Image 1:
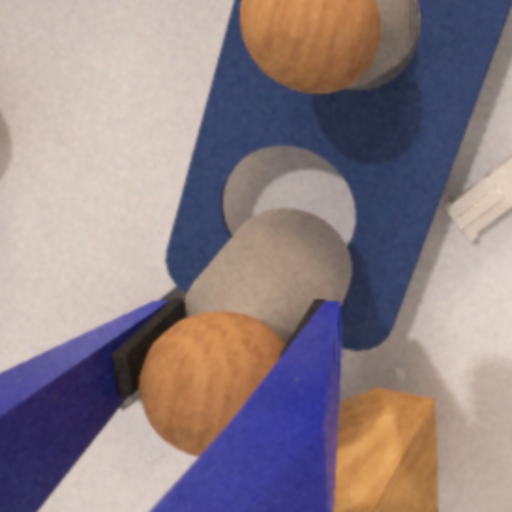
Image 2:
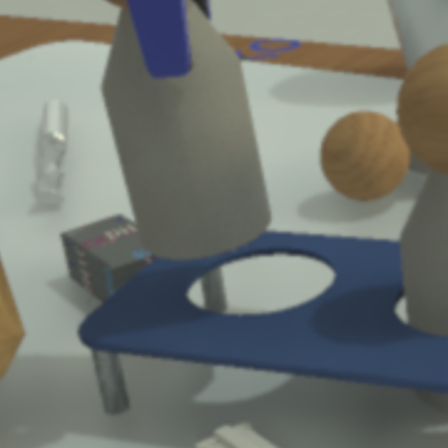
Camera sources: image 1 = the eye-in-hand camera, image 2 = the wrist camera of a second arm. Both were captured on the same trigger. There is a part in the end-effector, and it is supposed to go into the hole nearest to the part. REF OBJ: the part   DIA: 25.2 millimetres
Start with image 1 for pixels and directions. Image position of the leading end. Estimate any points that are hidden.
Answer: (291, 264)
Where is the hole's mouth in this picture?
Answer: (288, 211)
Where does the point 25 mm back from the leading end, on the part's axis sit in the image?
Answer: (264, 311)
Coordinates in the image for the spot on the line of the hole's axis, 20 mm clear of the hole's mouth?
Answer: (265, 235)
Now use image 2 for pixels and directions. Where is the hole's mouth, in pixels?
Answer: (260, 279)
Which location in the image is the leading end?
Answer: (206, 230)
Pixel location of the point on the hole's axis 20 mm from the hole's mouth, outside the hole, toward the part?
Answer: (246, 184)
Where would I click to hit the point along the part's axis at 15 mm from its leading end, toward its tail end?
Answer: (189, 156)
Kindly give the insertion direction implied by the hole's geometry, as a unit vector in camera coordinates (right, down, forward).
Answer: [0.09, 0.88, 0.47]
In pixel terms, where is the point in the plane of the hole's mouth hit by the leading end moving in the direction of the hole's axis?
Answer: (216, 288)
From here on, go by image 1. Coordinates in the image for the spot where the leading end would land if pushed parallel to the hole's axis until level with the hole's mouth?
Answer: (304, 248)
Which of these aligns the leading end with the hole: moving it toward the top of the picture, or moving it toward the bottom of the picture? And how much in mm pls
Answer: 9 mm up
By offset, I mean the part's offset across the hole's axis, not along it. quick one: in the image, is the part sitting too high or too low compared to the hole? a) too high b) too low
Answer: b
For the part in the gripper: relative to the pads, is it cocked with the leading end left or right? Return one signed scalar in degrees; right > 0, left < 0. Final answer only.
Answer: -1
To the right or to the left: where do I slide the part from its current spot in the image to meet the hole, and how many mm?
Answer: To the left, 3 mm
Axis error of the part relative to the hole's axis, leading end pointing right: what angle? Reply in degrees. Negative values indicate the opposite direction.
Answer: -1
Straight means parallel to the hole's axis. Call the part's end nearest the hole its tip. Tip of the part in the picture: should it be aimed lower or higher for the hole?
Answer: lower
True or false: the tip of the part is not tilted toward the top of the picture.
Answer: False
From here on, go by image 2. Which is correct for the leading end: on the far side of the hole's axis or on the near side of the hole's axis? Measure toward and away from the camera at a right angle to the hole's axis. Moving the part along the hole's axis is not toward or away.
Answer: near side
